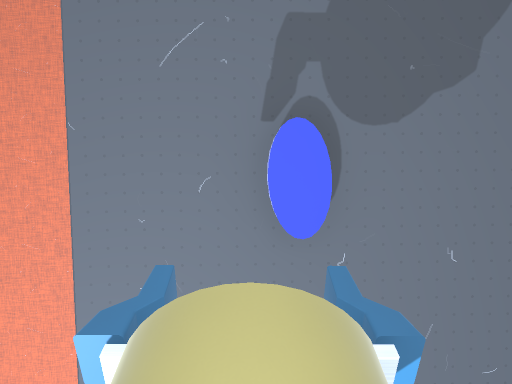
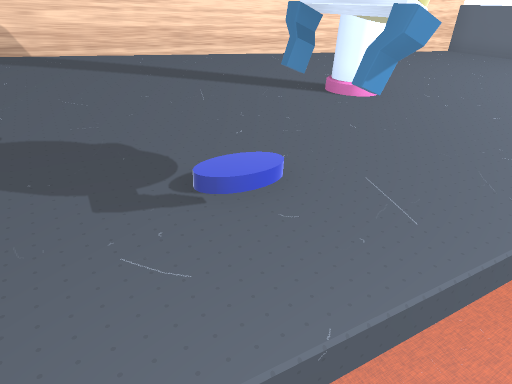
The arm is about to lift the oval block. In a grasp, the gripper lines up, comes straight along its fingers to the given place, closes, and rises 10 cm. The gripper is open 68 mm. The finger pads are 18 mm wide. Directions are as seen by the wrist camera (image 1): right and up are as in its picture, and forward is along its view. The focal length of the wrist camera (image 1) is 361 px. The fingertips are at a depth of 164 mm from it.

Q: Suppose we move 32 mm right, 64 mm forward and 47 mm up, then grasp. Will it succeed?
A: Yes

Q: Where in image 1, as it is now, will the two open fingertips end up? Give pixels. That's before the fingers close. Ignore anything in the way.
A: (249, 181) and (356, 182)

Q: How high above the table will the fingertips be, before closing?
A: 13 mm

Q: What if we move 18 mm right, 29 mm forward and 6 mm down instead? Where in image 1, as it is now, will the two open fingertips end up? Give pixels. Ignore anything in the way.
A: (222, 278) and (349, 279)

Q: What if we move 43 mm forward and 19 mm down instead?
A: (192, 295) and (311, 296)

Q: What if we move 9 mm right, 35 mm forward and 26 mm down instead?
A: (207, 312) and (330, 312)

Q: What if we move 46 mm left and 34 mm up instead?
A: (74, 205) and (224, 206)

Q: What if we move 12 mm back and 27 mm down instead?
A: (169, 352) and (331, 353)

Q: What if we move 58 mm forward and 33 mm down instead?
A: (197, 311) and (307, 312)

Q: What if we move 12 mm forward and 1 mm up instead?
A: (181, 273) and (320, 274)
